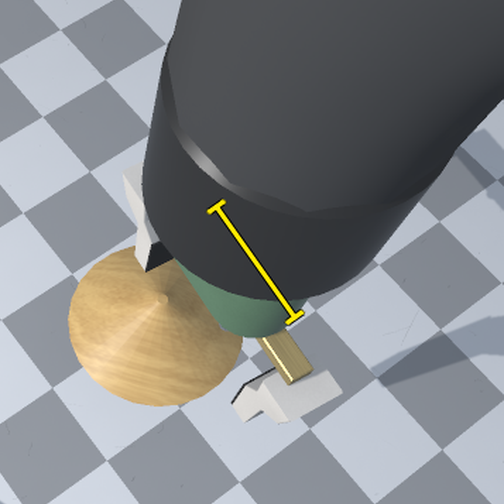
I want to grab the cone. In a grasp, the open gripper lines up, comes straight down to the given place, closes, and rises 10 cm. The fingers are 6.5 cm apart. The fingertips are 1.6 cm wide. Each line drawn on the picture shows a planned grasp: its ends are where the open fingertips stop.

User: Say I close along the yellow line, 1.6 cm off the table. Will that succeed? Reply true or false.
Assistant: false
